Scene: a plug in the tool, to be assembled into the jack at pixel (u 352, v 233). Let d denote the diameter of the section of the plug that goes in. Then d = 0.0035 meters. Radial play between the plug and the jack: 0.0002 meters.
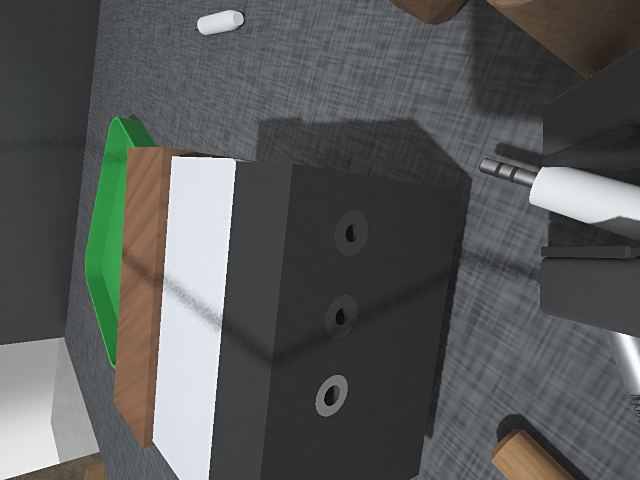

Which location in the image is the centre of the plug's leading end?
(481, 164)
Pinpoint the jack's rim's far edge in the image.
(358, 233)
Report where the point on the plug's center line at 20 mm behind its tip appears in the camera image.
(570, 192)
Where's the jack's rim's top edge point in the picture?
(353, 224)
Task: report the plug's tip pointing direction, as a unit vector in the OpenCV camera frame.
[-0.68, -0.40, 0.62]
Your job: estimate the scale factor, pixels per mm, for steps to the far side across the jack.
3.4
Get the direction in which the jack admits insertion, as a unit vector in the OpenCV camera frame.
[-0.65, -0.17, 0.74]
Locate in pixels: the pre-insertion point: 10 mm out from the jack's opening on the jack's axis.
(389, 240)
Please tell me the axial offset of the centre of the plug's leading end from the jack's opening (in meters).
0.009
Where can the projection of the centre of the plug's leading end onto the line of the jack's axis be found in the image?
(385, 240)
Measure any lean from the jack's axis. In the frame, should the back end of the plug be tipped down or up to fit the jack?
up
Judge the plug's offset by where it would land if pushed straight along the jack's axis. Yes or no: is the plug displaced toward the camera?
No
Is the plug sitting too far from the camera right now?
Yes
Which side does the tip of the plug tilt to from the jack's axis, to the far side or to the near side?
Near side
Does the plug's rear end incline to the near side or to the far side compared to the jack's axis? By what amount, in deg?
5.8 degrees to the far side
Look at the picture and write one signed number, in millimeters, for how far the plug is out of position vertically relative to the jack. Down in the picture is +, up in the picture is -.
-18 mm
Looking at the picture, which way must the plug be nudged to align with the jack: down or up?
Down
